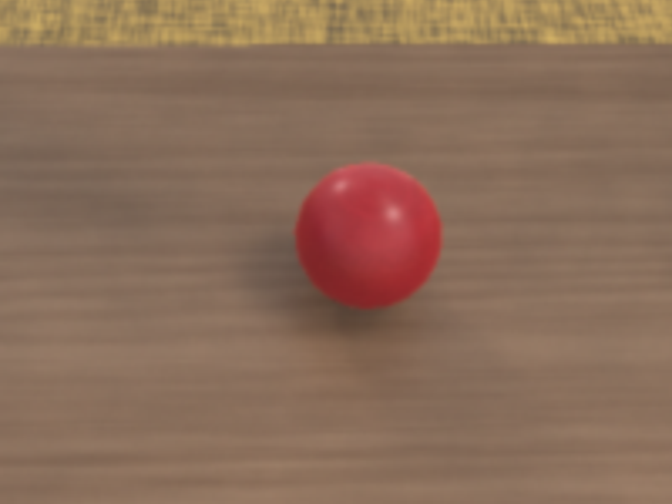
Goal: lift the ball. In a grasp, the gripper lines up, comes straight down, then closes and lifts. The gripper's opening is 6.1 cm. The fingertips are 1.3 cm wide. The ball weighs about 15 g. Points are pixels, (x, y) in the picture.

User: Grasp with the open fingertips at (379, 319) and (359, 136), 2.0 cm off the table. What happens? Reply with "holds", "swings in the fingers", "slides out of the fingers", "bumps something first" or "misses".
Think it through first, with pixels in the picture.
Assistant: Way in: clear.
The fingers overlap it by 1.6 cm from their tips.
Width at the pads: 3.5 cm
Once gripped, the pads press on it about 10° from head-on.
Weight: about 15 g
Center of mass: (367, 236), 0.0 cm horizontally from the middle of where it's gripped
The pads can hold that.
Answer: holds
